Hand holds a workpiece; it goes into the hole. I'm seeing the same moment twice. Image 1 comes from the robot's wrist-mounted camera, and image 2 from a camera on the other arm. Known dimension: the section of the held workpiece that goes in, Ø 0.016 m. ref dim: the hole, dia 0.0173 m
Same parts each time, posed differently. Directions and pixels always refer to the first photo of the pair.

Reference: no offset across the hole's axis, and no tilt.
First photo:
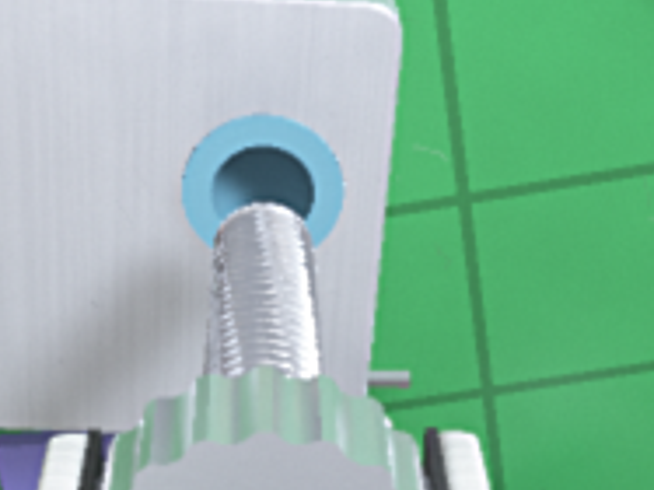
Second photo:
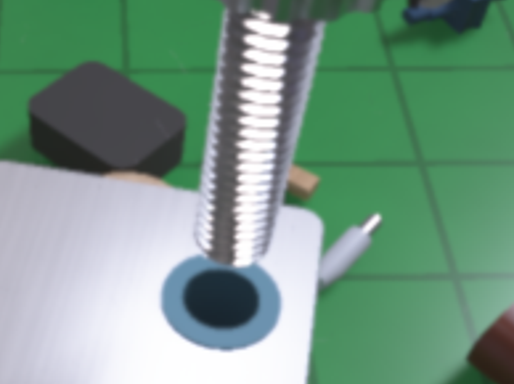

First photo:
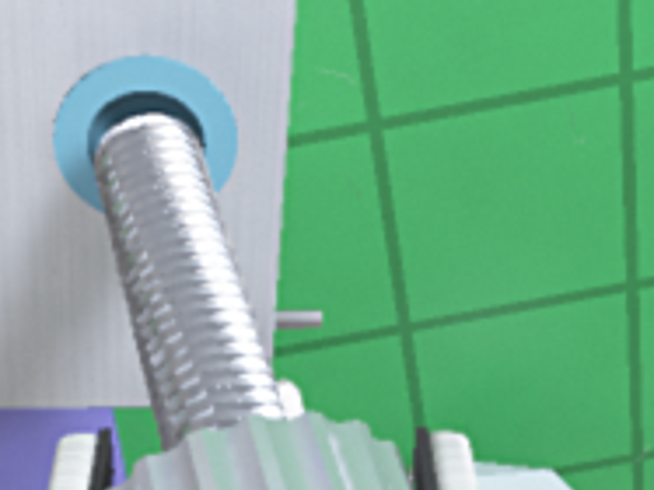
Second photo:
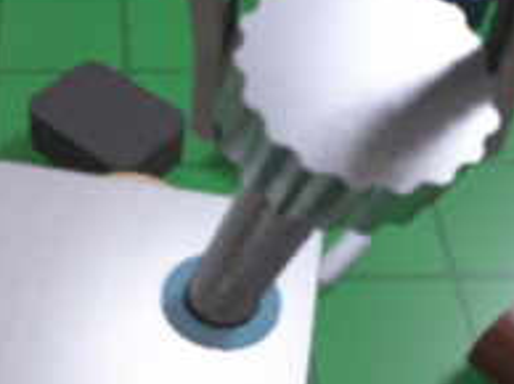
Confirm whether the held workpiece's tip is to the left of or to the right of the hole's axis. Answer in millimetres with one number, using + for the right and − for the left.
0.0
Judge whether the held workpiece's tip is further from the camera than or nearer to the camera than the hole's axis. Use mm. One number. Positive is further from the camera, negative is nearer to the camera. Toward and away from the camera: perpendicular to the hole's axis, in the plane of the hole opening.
0.4
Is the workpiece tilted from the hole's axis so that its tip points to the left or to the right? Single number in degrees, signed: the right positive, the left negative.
-11
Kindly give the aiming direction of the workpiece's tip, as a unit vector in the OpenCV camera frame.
[-0.26, -0.73, 0.63]

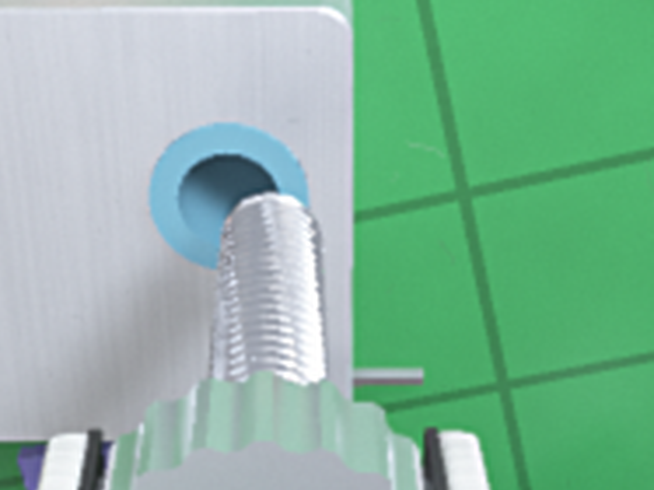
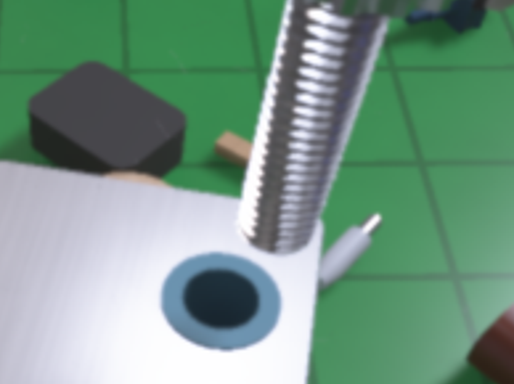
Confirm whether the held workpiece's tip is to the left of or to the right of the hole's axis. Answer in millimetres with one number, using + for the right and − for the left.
7.5
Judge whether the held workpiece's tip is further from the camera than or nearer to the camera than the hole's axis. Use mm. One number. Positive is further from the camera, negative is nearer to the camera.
-4.8
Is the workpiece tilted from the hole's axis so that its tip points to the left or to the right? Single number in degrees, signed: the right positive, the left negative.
-2
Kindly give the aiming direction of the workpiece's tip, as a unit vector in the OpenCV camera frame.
[-0.01, -0.54, 0.84]

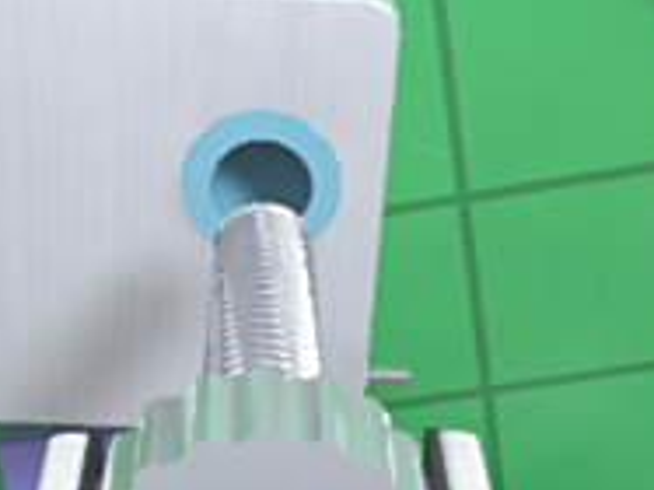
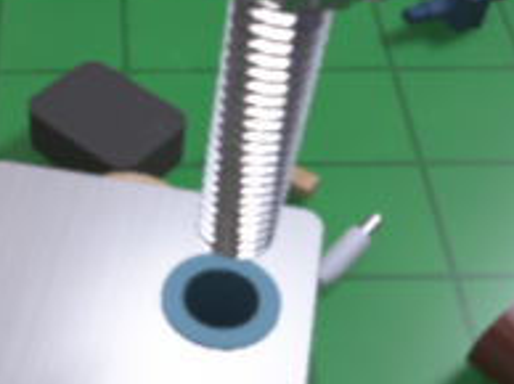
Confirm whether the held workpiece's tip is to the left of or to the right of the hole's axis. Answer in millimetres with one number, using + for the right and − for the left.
0.4
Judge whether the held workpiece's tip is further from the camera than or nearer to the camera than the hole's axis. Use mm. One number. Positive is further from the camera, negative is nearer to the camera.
0.1
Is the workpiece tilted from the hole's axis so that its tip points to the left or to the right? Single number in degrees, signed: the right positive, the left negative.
0
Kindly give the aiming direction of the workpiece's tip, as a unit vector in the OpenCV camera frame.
[-0.03, -0.51, 0.86]

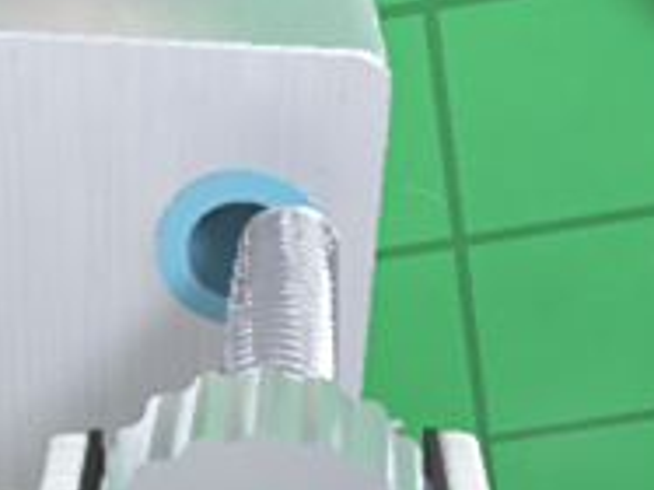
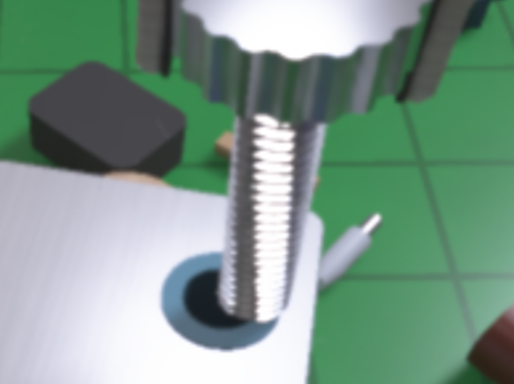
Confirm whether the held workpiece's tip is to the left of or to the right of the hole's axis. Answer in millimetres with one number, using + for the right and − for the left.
7.2
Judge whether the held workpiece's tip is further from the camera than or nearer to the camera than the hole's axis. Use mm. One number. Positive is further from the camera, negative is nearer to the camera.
-1.1
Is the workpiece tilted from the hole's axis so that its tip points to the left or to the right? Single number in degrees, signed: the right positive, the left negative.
3
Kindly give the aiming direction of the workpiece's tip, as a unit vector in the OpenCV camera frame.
[0.03, -0.51, 0.86]
